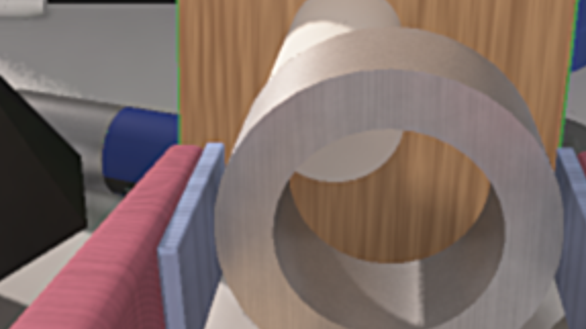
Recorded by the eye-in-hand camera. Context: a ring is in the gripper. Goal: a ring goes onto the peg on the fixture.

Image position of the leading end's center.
(389,175)
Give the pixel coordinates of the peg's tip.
(332,115)
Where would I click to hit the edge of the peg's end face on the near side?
(338,46)
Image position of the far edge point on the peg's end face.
(327,181)
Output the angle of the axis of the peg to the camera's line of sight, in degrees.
21 degrees
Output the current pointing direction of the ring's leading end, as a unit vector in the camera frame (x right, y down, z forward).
[0.00, -0.35, 0.94]
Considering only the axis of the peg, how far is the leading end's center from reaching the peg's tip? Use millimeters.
1 mm
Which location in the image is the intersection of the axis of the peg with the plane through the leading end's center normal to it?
(332,118)
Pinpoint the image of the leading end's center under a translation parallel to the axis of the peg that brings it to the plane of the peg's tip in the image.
(389,171)
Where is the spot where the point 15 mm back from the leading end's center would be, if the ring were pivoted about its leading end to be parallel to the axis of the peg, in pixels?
(389,223)
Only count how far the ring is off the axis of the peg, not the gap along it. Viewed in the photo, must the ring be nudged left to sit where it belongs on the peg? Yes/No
Yes
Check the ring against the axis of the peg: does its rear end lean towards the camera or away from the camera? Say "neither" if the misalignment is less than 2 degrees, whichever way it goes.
neither
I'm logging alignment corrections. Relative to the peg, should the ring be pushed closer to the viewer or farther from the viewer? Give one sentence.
It should be pushed closer to the viewer.
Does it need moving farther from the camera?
No.
